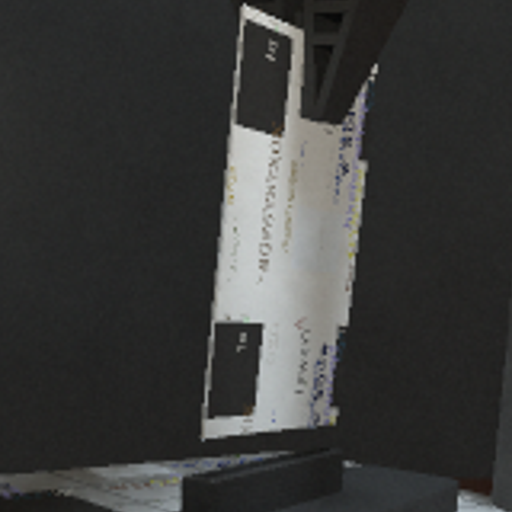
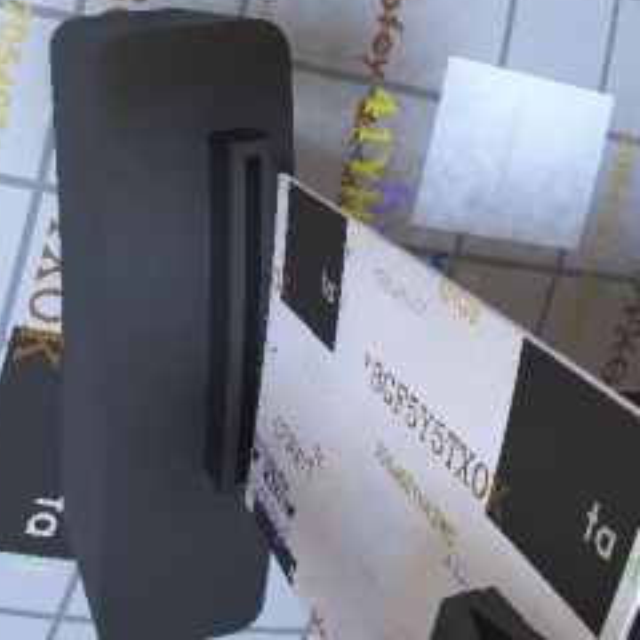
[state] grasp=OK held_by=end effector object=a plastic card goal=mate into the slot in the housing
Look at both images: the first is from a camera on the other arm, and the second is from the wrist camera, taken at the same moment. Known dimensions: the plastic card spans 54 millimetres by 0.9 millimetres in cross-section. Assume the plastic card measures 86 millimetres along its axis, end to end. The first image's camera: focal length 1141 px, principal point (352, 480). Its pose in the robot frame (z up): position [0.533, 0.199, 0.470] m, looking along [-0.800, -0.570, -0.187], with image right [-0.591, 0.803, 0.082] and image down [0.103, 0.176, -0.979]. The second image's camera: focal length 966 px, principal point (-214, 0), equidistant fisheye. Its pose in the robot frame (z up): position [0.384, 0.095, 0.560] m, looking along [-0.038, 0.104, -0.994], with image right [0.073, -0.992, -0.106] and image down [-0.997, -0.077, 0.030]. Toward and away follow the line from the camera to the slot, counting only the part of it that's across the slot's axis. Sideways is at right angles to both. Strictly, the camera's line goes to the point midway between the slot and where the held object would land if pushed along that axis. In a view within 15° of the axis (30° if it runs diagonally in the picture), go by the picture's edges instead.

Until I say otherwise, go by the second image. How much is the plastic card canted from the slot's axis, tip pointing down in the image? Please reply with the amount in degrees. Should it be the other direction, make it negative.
-2.1

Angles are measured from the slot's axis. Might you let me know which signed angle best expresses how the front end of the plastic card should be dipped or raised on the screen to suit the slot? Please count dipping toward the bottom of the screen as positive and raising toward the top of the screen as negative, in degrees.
+2.1°

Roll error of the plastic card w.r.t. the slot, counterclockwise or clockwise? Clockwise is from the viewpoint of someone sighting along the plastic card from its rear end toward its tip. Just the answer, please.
Clockwise

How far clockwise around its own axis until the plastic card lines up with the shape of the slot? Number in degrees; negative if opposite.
-3.1

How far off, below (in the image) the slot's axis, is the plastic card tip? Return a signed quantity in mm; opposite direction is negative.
0.2
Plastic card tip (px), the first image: (274, 430)
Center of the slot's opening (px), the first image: (271, 461)
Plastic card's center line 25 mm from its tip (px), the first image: (285, 321)
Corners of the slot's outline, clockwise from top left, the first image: (197, 476), (323, 447), (333, 449), (207, 478)
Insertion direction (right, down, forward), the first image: [-0.08, 0.98, 0.19]
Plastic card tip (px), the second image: (267, 347)
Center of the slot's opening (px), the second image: (251, 329)
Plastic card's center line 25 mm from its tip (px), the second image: (328, 422)
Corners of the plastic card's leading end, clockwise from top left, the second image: (277, 182), (283, 182), (250, 492), (245, 493)
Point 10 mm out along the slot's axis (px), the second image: (274, 353)
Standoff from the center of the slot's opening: 7.1 mm
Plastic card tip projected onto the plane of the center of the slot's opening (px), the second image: (251, 331)
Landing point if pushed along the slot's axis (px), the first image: (271, 461)
